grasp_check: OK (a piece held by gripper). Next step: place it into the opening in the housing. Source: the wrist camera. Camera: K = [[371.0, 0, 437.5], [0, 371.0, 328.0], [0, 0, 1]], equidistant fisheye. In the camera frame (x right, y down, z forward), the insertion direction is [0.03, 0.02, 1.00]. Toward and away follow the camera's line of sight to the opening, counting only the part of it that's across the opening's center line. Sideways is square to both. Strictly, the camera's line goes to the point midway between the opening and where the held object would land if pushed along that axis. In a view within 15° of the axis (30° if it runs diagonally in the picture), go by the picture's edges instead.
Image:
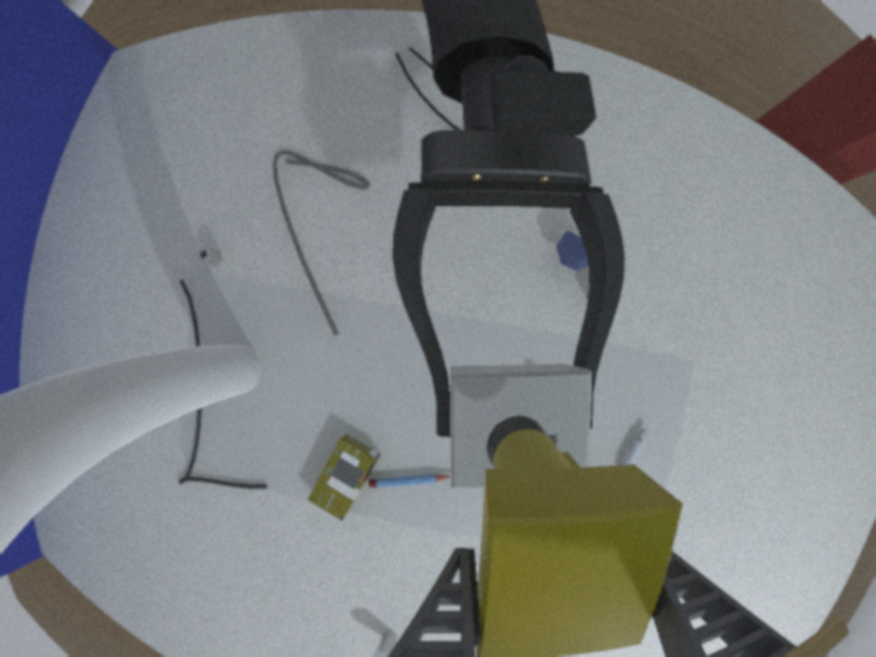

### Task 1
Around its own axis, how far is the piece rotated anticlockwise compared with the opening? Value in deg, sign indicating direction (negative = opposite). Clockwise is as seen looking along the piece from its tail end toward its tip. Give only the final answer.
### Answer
-2
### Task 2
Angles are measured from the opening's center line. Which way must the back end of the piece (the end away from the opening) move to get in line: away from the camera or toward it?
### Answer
Away from the camera
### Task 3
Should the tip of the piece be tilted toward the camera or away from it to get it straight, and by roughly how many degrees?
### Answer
Toward the camera, 2°
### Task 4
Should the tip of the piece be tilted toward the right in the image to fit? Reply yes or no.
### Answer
no
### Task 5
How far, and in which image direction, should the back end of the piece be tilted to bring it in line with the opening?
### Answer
3° to the right
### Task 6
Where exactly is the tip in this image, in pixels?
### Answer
(525, 459)
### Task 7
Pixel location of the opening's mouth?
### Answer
(517, 445)
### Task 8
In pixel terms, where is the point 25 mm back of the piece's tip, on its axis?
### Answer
(535, 483)
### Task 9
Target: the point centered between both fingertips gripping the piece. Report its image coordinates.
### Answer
(554, 549)
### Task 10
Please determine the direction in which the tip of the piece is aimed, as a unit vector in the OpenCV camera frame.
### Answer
[0.10, 0.03, 0.99]
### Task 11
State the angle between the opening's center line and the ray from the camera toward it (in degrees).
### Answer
20
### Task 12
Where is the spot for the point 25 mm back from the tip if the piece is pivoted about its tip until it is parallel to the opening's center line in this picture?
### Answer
(540, 483)
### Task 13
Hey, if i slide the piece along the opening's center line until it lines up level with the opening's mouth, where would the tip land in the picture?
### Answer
(517, 446)
